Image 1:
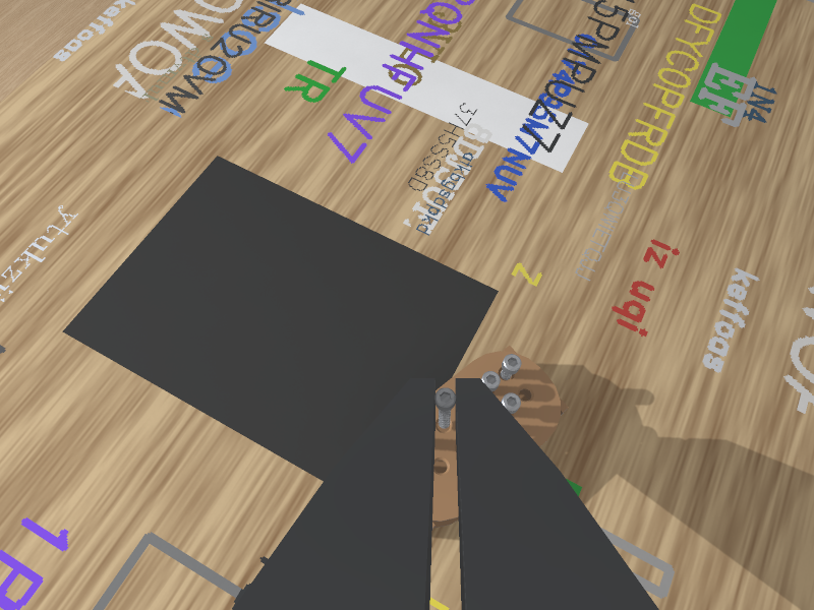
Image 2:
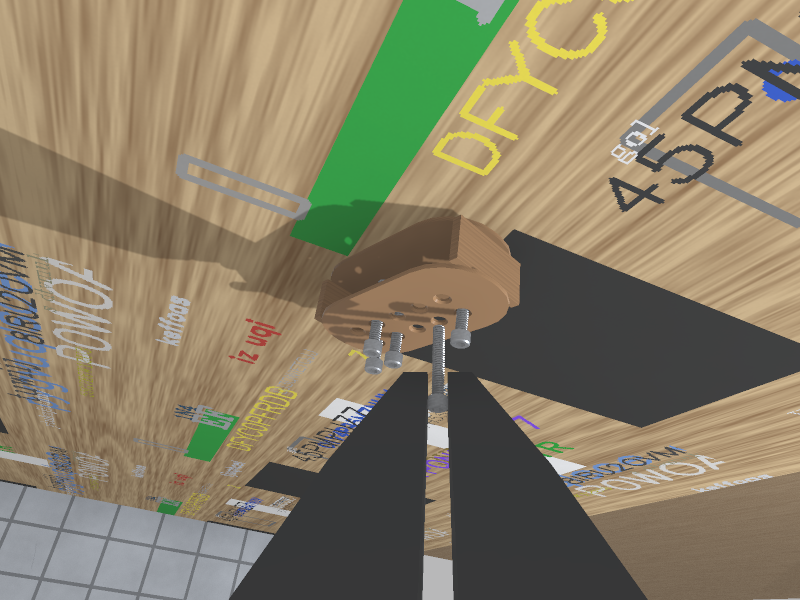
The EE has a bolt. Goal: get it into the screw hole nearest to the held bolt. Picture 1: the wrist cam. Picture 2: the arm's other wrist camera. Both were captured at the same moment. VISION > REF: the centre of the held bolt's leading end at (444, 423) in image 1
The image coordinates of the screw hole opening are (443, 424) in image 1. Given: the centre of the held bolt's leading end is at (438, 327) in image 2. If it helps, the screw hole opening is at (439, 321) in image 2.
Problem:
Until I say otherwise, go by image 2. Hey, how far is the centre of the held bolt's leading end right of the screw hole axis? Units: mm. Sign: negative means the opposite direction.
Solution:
0

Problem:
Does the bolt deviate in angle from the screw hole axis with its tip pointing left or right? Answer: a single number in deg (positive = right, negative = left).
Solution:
-4

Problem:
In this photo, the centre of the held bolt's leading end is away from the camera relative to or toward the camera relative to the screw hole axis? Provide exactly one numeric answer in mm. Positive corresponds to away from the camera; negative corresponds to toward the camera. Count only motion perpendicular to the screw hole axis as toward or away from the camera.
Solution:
0

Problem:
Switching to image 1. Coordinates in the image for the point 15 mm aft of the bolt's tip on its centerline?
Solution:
(444, 410)

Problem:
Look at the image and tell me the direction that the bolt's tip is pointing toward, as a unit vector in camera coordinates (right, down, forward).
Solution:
[0.04, 0.43, 0.90]

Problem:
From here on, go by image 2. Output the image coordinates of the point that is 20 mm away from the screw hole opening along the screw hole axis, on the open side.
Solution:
(433, 376)

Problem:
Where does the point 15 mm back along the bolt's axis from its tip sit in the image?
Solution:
(438, 369)

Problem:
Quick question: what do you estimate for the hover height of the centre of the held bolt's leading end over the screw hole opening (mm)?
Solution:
2

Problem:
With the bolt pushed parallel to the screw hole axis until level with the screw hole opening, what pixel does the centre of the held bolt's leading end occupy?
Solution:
(439, 321)

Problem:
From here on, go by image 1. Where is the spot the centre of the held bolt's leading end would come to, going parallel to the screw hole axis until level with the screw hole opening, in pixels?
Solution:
(443, 425)

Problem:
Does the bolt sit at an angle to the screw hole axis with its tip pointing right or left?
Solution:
right

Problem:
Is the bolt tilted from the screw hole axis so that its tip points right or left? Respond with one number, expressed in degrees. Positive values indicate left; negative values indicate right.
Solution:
-4
